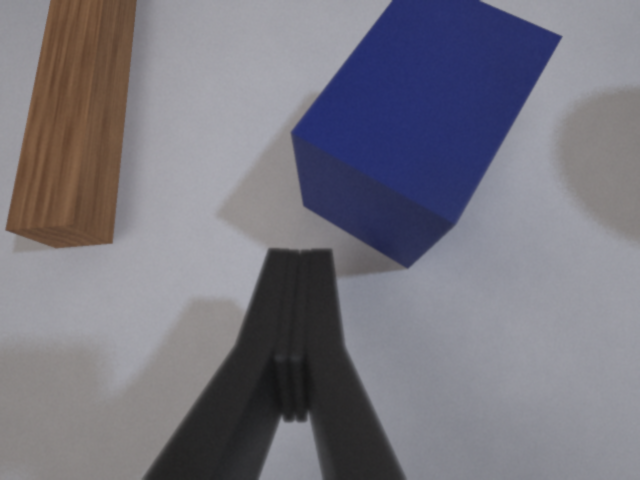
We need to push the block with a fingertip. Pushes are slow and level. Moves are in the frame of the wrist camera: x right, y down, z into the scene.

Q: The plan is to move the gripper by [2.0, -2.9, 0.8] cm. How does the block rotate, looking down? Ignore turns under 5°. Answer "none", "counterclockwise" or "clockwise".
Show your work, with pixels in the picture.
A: The push goes from [301, 283] to [376, 172].
In the picture, it goes mostly up.
The center of mass is at [410, 135]. Projected to the push's height, it's at [424, 101].
The push's line passes through the center of mass.
Pushing up, through the center of mass, slides it with almost no turn.
Answer: none

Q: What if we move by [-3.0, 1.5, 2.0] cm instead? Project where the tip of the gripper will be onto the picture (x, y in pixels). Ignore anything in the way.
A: [207, 325]

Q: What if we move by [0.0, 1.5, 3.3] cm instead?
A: [307, 313]
